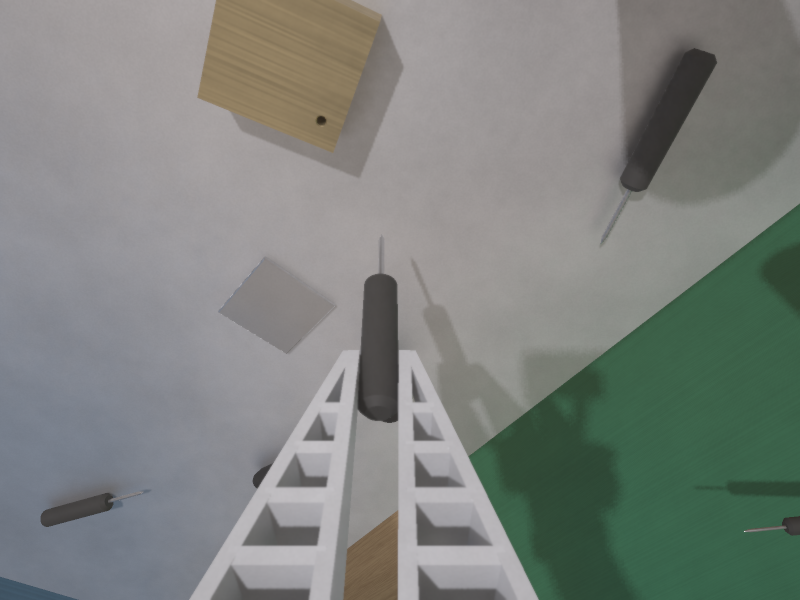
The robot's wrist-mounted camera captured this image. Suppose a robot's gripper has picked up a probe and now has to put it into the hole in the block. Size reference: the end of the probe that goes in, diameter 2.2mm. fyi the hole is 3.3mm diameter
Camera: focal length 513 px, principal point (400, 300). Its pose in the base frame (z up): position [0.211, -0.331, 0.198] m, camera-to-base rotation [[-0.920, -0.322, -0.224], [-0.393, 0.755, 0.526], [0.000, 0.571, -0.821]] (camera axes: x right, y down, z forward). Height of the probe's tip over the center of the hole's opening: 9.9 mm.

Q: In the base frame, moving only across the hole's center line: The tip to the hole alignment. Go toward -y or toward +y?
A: -y
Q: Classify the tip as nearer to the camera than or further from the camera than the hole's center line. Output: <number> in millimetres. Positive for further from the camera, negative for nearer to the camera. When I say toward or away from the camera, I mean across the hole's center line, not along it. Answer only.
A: 32.3
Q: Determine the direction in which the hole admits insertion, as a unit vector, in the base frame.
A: [0.00, 0.00, -1.00]
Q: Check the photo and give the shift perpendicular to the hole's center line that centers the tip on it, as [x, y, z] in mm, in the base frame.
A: [33.5, -27.1, 0.0]
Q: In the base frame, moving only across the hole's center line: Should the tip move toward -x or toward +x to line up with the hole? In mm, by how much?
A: 33.5 mm +x
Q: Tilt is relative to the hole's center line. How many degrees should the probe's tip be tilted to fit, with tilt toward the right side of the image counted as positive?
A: 2.9°
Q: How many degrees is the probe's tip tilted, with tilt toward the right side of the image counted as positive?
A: -2.9°
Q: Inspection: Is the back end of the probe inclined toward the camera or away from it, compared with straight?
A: The back end is inclined 8.9° away from the camera.
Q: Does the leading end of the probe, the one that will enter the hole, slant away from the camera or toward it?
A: toward
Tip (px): (381, 234)
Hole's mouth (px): (321, 121)
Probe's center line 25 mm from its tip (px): (380, 280)
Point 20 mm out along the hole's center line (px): (313, 139)
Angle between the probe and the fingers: 9.4°
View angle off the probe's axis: 36.9°
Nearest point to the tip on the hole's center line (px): (317, 129)
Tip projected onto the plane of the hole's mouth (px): (382, 222)
